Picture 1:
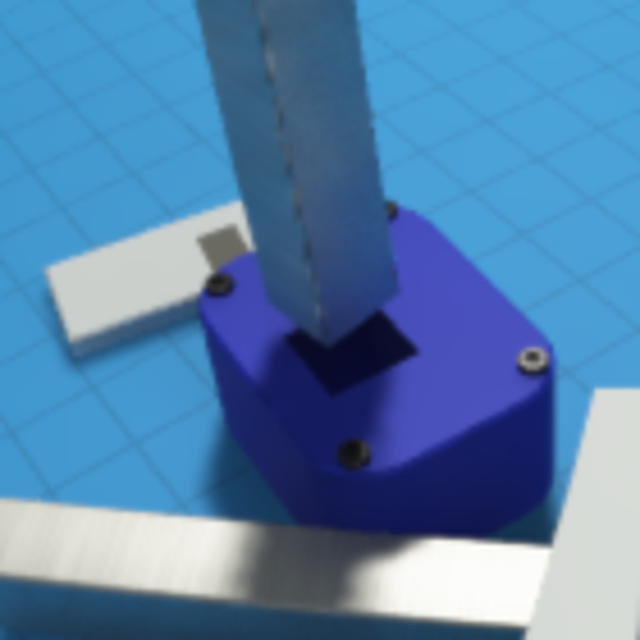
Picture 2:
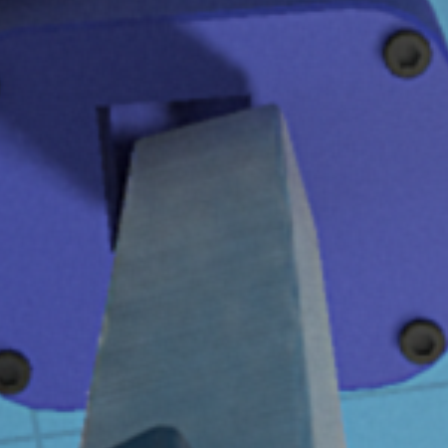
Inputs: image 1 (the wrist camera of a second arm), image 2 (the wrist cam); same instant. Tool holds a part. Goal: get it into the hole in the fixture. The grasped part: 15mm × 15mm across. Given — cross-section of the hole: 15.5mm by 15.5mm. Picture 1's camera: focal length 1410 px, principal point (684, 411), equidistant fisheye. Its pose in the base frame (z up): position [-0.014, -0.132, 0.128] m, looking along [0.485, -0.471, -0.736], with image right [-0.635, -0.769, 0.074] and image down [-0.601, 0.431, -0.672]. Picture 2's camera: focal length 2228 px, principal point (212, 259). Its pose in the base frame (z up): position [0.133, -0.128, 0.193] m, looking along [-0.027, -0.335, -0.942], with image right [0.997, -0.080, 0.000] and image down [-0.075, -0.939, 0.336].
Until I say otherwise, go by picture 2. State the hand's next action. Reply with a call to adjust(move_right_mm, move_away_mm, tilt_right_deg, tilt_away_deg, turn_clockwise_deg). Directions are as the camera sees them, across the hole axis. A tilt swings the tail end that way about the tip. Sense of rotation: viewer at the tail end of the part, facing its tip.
adjust(-4.7, 0.2, 1, 4, 11)
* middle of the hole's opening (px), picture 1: (350, 344)
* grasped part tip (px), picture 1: (333, 295)
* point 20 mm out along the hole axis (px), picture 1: (337, 243)
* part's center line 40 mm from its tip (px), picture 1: (289, 80)
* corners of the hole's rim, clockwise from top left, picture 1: (282, 336), (368, 295), (421, 352), (331, 397)
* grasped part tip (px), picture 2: (226, 192)
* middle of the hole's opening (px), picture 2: (179, 174)
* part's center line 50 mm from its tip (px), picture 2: (224, 353)
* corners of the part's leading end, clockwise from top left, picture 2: (131, 141), (279, 100), (319, 243), (174, 283)
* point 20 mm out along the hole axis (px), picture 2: (176, 238)
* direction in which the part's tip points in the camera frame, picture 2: [0.01, -0.28, 0.96]
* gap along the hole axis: 6.4 mm
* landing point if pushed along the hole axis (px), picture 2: (225, 173)
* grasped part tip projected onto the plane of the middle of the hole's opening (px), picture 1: (337, 326)

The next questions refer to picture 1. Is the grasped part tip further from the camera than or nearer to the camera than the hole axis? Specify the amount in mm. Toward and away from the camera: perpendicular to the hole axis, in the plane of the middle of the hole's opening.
further, 4.4 mm

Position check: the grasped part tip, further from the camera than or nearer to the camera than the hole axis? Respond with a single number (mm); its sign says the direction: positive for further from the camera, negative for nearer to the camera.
4.4

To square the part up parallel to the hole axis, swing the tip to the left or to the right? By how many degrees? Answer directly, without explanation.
left, 3 degrees
